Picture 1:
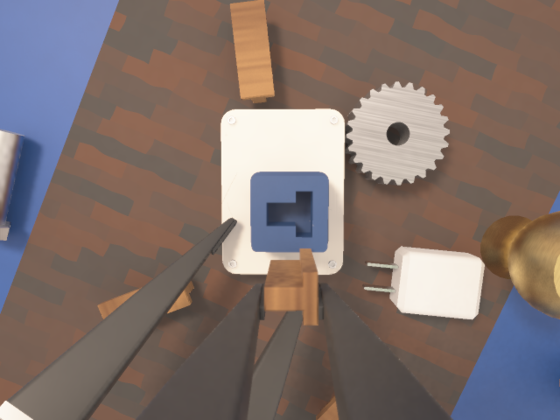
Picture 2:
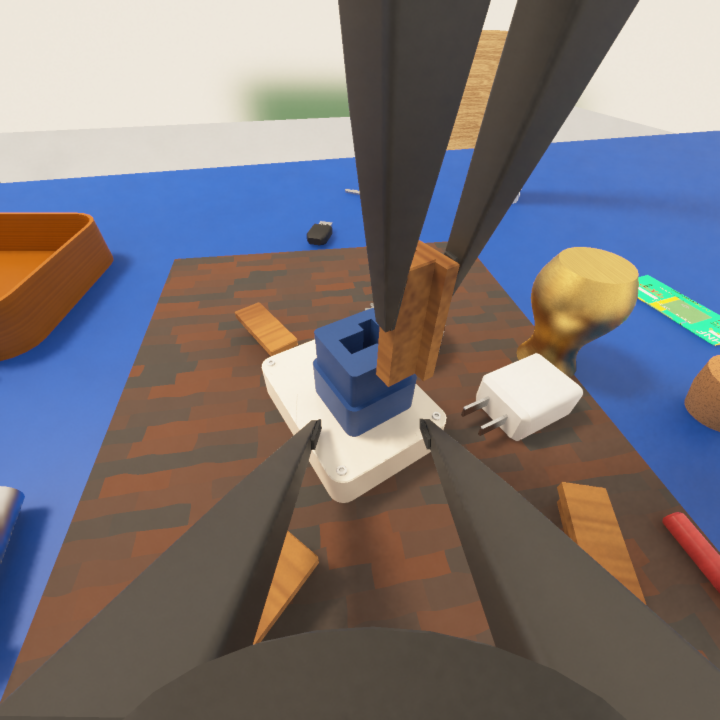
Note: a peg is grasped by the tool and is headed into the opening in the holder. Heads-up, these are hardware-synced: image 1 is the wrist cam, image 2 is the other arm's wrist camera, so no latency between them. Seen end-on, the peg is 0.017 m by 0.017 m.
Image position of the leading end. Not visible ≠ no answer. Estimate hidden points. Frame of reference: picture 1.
(290, 268)
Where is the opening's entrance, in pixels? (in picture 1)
(289, 214)
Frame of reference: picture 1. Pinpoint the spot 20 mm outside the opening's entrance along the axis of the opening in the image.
(289, 218)
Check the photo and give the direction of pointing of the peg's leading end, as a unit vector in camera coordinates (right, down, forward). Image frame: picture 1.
[0.03, -0.08, 1.00]
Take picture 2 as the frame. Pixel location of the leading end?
(400, 372)
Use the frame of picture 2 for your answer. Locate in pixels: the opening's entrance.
(365, 338)
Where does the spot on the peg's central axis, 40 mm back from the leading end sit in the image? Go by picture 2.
(413, 279)
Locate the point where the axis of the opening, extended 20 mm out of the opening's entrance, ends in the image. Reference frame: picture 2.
(366, 298)
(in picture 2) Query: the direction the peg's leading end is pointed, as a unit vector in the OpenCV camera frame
[-0.02, 0.71, 0.70]
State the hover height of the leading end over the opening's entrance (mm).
0 mm
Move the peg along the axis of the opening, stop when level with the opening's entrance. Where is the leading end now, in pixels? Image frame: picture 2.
(400, 372)
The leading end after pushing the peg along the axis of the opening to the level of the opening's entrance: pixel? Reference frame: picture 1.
(290, 268)
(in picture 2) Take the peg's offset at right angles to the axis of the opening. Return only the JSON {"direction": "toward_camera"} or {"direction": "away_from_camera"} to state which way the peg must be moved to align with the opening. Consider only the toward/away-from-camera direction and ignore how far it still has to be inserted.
{"direction": "away_from_camera"}
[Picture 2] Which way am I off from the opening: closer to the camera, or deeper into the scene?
Closer to the camera.
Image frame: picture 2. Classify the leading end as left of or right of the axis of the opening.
right
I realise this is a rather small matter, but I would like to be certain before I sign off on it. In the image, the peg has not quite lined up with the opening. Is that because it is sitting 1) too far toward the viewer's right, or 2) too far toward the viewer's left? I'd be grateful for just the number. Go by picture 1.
1
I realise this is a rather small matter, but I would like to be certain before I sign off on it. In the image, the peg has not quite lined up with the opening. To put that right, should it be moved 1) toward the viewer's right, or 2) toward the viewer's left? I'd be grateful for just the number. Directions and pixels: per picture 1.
2
